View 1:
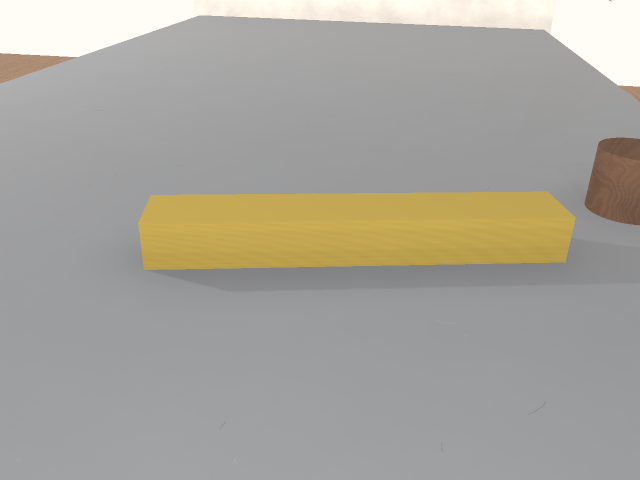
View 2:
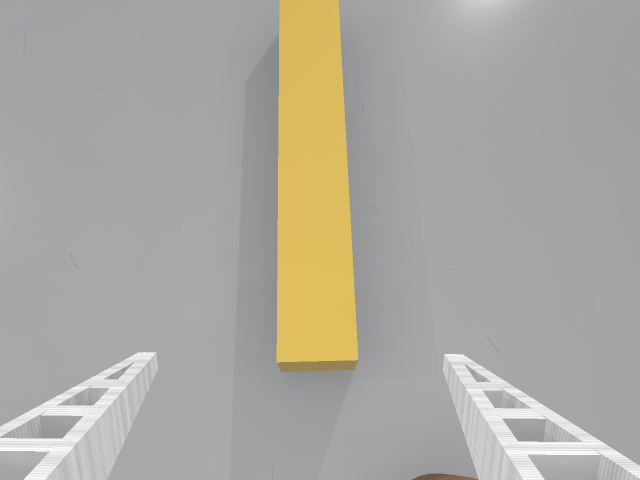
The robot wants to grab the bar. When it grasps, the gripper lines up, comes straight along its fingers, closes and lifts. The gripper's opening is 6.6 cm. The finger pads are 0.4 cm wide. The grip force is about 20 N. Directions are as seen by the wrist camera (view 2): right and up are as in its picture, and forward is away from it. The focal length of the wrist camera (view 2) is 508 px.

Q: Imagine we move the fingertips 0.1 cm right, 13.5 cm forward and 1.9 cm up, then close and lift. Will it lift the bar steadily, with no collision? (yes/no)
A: yes
